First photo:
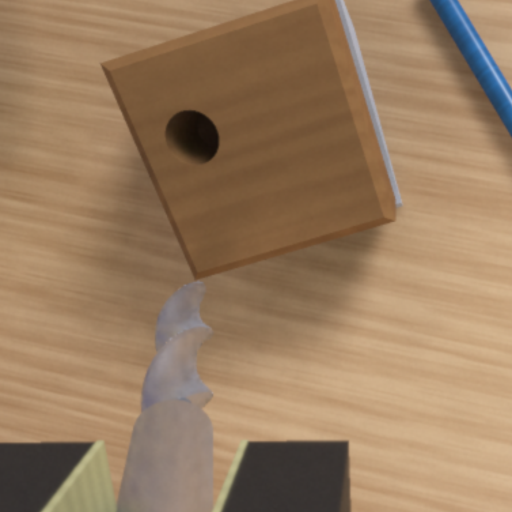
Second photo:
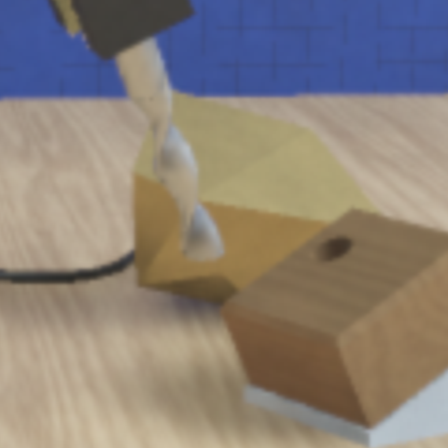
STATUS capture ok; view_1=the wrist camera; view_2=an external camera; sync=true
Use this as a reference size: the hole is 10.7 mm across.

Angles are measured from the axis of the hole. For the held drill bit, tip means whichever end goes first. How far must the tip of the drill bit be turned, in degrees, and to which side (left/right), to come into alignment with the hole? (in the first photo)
13.9 degrees, right

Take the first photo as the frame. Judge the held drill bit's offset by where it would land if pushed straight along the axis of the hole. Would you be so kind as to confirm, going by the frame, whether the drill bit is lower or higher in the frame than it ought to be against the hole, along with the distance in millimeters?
Lower, 29 mm

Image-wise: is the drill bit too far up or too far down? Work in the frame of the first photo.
Too far down

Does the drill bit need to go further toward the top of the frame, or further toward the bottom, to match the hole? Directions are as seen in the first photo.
Further toward the top
